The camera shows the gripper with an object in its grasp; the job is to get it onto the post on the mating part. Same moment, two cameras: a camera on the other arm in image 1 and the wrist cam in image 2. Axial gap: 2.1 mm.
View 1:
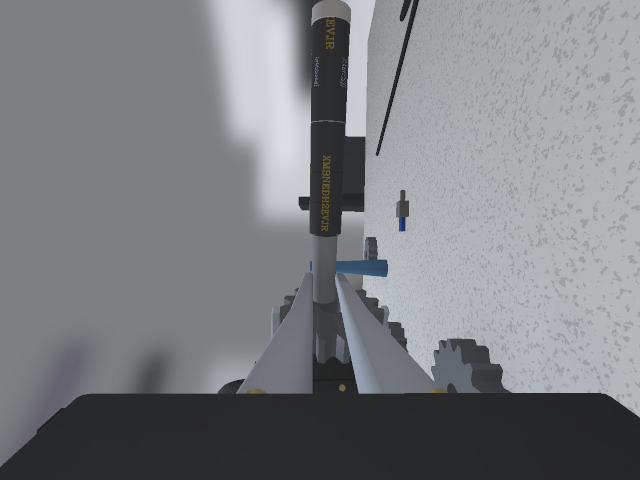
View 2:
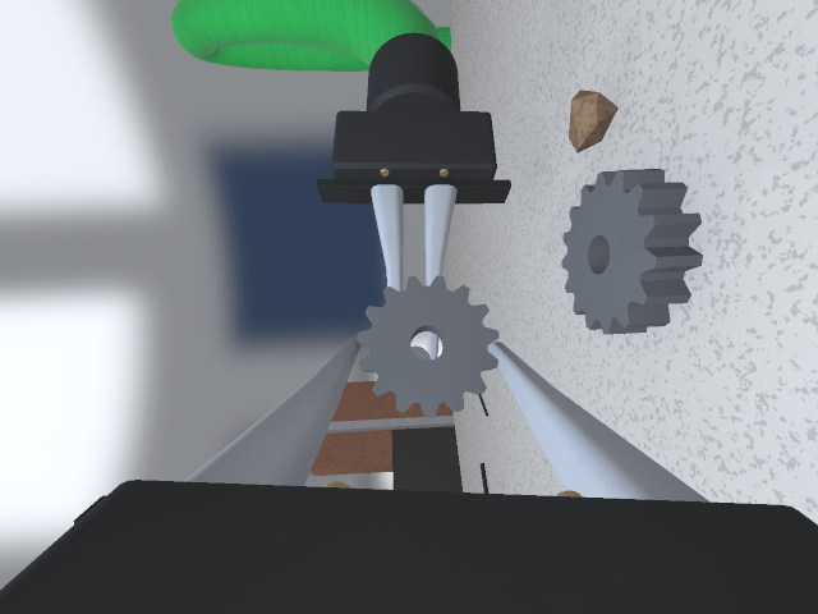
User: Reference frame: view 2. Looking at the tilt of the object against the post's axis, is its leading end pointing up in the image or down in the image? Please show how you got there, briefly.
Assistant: Leading end at x=426, y=347
10 mm back along its center line: x=427, y=344
If it were straight, that would be at x=427, y=342
The difference has a component of 1.5 px down in the image
At about 2.29 px/mm, that's 1.5 / 2.29 = 0.7 mm
Its rear end leans asin(0.7 / 10) = 4° that way, so its leading end points up in the image
Answer: Up
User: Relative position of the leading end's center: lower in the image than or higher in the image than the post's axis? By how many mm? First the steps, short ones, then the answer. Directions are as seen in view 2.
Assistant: Leading end at x=426, y=347, post at x=415, y=361
Gap along the axis ≈ 2.1 mm
Pushed straight on, it lands at x=426, y=348
Its miss has a component of 13.1 px up in the image
Scale that way ≈ 2.16 px/mm
Offset = 13.1 / 2.16 = 6.1 mm
Answer: Higher, 6.1 mm
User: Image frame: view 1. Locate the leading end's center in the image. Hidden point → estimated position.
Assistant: x=332, y=306
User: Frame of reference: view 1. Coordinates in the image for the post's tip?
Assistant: x=323, y=298
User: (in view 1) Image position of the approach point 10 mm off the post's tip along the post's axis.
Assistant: x=322, y=312
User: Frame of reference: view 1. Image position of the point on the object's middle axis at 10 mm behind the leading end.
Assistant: x=331, y=320
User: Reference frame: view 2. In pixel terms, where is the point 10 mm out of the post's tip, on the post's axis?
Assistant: x=416, y=357
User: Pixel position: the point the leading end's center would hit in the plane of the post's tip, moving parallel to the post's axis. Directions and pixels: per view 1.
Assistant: x=332, y=302
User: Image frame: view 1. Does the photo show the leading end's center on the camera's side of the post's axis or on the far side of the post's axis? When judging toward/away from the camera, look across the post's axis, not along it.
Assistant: Camera's side
